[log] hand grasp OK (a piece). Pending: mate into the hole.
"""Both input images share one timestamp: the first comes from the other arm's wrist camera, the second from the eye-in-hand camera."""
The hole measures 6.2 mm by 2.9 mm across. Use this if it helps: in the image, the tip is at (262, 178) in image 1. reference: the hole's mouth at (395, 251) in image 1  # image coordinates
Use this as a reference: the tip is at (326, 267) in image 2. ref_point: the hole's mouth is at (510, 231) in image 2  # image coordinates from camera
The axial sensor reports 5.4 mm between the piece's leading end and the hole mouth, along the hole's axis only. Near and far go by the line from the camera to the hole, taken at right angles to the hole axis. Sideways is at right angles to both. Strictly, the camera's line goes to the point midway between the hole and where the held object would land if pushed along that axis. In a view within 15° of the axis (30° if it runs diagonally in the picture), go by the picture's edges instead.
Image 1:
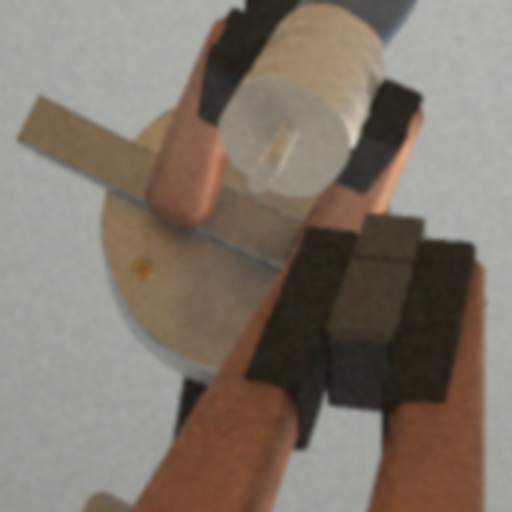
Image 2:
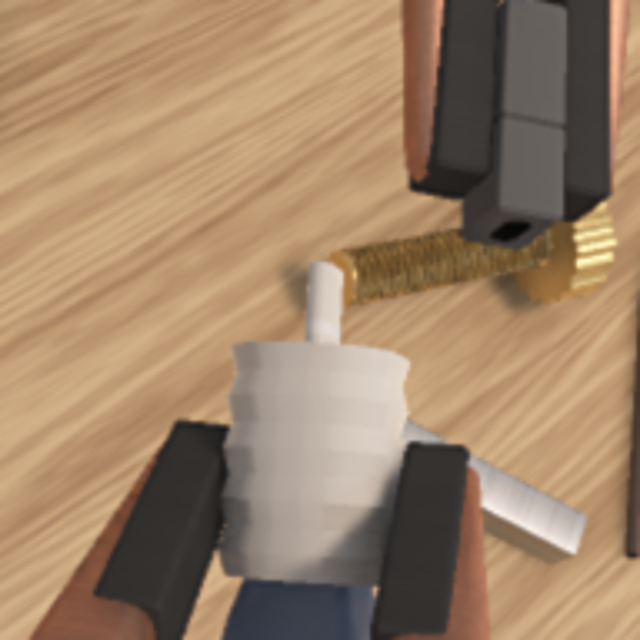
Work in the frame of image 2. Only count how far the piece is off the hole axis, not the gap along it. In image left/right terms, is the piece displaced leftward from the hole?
Yes
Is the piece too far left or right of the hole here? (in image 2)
left
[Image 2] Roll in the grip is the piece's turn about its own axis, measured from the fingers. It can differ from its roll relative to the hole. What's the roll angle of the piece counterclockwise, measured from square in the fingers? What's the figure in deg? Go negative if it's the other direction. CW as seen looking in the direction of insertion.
9
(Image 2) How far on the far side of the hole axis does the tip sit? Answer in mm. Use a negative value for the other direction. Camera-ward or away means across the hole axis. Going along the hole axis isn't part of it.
-0.8
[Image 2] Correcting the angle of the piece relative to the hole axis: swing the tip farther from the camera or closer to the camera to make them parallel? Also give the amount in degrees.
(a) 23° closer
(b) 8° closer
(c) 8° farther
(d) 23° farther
c
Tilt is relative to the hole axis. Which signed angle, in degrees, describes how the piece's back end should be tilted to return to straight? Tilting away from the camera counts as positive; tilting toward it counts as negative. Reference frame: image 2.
-8°
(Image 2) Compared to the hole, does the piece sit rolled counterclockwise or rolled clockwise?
counterclockwise
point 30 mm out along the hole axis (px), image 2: (498, 533)
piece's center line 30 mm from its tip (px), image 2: (309, 579)
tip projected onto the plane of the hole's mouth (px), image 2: (331, 215)
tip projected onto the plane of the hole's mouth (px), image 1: (251, 199)
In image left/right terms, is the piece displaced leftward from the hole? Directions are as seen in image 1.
Yes
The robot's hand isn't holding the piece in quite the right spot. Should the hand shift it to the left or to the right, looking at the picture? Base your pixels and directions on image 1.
It should shift it to the right.
